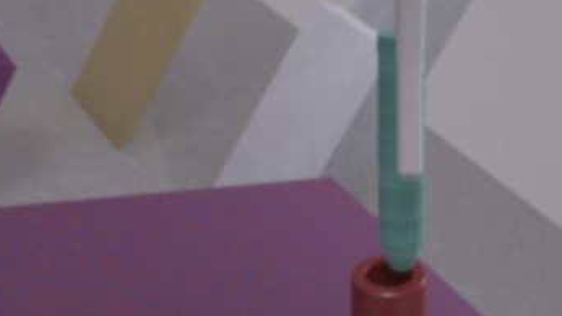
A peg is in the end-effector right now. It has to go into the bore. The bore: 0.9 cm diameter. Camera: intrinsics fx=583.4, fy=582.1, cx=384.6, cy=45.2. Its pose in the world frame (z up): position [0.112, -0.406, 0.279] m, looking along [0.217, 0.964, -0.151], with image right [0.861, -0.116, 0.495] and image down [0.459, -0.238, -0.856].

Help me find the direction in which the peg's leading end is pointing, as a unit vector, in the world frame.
[0.49, -0.07, -0.87]
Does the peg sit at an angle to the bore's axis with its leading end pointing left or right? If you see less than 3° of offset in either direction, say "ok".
ok
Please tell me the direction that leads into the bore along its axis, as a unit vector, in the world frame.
[0.48, -0.09, -0.87]
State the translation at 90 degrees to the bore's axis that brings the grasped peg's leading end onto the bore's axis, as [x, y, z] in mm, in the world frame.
[-2.2, -0.9, -1.1]
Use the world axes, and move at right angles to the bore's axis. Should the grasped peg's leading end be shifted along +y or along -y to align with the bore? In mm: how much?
-y, 0.9 mm
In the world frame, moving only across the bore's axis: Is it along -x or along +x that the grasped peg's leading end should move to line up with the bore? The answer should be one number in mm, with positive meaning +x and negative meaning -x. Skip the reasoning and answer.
-2.2
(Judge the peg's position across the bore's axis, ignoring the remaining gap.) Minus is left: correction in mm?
-2.3 mm
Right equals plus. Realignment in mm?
-2.3 mm
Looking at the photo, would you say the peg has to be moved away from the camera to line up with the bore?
No
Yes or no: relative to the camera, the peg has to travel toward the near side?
Yes
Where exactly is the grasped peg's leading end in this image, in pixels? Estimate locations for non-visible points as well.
(401, 264)
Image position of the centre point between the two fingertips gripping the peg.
(409, 155)
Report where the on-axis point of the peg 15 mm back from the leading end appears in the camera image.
(401, 190)
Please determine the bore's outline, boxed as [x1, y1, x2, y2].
[365, 260, 412, 286]
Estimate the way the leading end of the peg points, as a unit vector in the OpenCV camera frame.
[0.01, 0.99, 0.17]
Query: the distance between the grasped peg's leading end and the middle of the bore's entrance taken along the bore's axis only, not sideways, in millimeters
1.1 mm
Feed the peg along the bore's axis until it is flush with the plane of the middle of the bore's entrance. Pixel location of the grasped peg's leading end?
(401, 269)
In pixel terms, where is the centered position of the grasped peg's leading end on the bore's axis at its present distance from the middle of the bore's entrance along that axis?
(388, 267)
